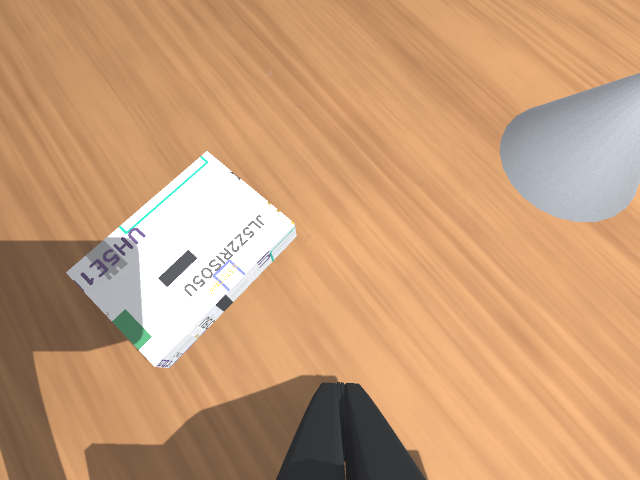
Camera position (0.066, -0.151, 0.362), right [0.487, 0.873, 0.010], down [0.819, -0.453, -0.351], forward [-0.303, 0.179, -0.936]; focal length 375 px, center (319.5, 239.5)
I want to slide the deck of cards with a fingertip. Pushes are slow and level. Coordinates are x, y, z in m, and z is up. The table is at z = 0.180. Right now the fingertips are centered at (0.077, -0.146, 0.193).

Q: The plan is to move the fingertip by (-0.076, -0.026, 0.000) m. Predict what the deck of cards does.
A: It slides along with almost no turn.
